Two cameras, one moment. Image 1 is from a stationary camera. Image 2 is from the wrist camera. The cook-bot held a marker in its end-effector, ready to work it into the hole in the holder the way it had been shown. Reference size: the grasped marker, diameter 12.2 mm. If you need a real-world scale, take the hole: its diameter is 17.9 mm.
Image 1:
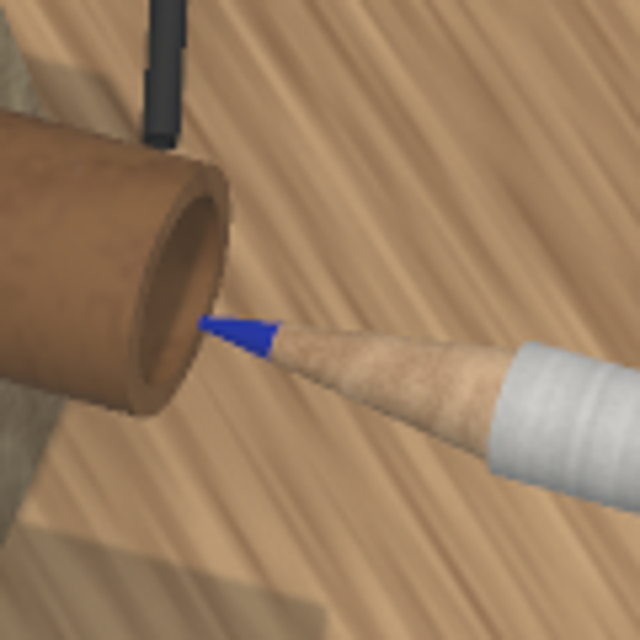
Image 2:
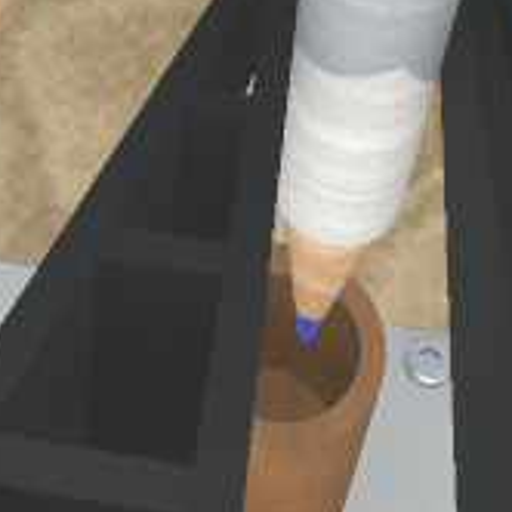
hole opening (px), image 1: [179, 291]
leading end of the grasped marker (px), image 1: [200, 321]
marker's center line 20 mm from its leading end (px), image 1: [413, 380]
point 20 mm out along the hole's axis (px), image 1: [391, 348]
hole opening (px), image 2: [279, 339]
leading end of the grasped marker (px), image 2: [305, 336]
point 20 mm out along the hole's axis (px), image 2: [296, 244]
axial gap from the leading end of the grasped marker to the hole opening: 3.1 mm
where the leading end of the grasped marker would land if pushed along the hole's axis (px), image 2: [302, 350]
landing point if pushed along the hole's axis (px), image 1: [167, 312]
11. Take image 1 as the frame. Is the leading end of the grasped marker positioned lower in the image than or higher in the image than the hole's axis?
lower
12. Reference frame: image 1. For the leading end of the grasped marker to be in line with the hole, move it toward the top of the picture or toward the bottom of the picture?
up
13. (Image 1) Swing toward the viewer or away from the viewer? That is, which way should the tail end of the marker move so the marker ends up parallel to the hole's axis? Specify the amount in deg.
0°
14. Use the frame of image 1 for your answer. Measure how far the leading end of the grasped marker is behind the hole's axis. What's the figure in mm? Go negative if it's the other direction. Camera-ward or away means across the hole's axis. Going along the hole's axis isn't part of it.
-1.7
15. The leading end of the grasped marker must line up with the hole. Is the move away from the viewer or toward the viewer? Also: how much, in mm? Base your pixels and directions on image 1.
1.7 mm away
